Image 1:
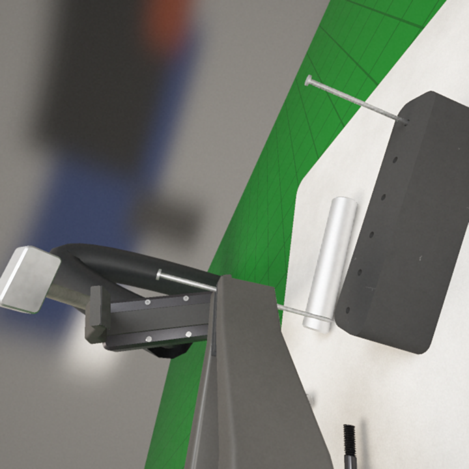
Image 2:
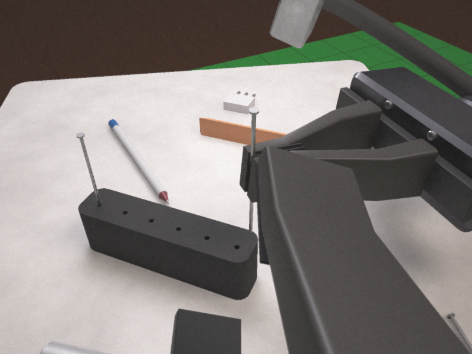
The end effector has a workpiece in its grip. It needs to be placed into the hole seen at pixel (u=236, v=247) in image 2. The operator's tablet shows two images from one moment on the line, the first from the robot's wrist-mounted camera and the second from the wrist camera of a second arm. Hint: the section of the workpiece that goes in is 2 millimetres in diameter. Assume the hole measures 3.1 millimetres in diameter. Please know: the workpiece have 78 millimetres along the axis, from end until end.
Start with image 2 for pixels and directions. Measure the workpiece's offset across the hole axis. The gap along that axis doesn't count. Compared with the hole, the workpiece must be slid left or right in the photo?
Left
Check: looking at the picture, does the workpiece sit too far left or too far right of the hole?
Too far right
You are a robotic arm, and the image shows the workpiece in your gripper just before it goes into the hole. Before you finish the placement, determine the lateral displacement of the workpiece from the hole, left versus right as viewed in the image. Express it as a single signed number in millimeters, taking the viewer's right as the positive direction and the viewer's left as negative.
+7.6 mm
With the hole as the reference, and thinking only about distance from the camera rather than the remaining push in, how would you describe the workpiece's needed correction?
Closer to the camera
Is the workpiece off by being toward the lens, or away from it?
Away from the lens, 3.1 mm.
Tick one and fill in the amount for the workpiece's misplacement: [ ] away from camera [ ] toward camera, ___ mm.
Away from camera, 3.1 mm
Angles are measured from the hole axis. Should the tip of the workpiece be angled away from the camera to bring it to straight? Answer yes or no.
no
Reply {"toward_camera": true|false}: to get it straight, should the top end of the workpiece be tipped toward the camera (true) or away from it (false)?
{"toward_camera": false}
